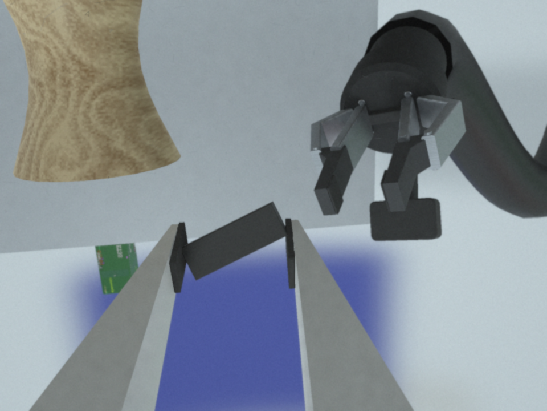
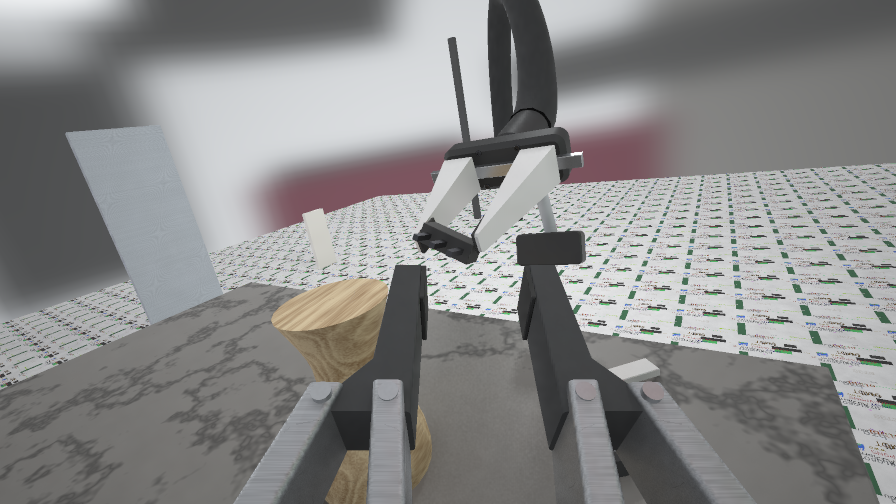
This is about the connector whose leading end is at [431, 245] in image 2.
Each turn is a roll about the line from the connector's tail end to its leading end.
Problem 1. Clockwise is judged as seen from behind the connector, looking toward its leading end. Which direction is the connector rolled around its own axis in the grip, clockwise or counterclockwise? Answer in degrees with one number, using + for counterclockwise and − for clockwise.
25
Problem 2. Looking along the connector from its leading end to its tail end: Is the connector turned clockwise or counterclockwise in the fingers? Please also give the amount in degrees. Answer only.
25° clockwise
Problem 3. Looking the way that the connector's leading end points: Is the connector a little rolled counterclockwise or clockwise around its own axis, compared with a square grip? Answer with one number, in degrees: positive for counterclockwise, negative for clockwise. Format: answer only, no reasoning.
25
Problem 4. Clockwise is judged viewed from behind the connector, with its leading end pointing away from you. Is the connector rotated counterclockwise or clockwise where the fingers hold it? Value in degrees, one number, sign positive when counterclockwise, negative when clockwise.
25
